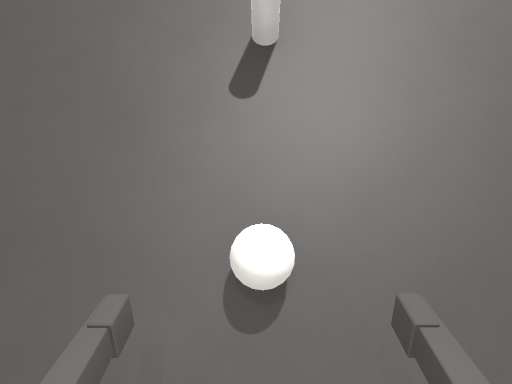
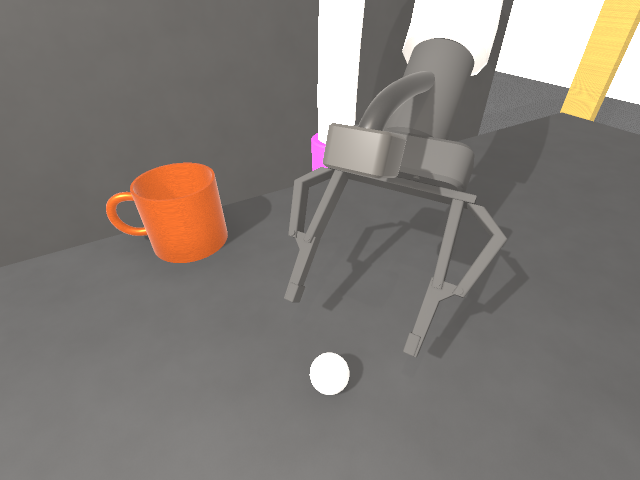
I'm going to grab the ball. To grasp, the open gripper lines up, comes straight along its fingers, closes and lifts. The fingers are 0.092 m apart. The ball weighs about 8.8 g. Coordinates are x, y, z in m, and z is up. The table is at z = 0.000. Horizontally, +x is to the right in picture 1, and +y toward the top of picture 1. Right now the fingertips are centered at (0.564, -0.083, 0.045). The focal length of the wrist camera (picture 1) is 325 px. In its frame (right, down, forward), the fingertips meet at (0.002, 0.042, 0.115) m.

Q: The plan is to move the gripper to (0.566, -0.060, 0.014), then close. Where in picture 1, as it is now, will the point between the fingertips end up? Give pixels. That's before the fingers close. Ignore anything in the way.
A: (267, 262)

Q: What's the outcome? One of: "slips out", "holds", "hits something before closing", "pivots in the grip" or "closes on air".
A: holds

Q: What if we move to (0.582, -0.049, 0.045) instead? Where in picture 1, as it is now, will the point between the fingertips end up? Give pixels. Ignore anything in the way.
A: (307, 217)

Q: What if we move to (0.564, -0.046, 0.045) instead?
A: (261, 210)

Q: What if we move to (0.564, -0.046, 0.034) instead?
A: (261, 221)

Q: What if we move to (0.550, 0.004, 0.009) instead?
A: (236, 151)

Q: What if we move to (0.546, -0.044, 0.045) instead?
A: (217, 206)

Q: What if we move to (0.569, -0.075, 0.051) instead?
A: (278, 283)

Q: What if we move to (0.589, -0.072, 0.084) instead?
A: (361, 253)
